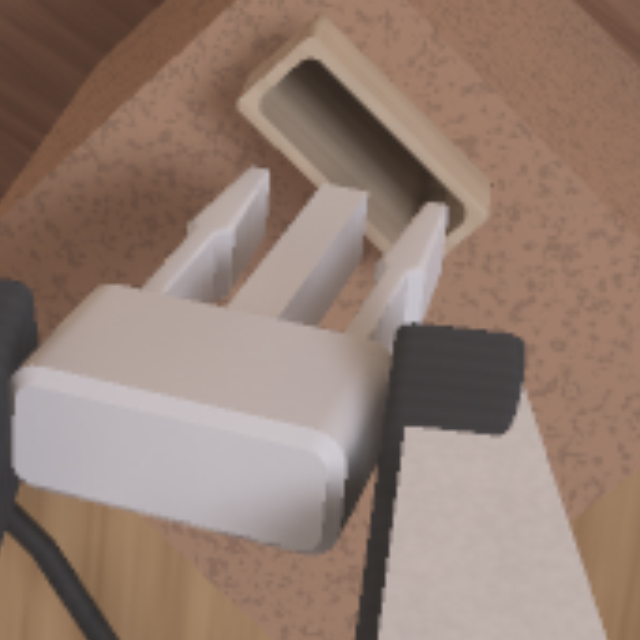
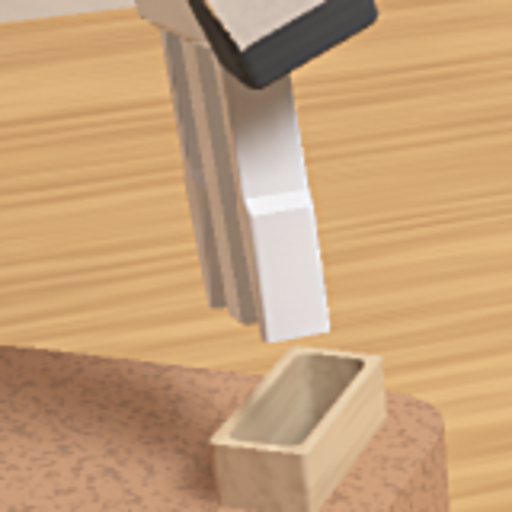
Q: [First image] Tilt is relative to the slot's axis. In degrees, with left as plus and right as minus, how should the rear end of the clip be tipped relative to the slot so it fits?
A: -9.9°

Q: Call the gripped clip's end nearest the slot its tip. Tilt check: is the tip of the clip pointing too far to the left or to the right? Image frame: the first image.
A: right

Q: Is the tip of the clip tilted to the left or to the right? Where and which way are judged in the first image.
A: The tip is tilted to the right.

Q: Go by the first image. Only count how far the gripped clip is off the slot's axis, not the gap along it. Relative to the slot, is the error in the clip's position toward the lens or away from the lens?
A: Away from the lens

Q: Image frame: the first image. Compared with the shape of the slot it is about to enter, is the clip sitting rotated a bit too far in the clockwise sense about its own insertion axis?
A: No

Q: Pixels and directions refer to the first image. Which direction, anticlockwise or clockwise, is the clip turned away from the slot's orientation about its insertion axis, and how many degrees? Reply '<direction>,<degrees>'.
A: anticlockwise,40.8
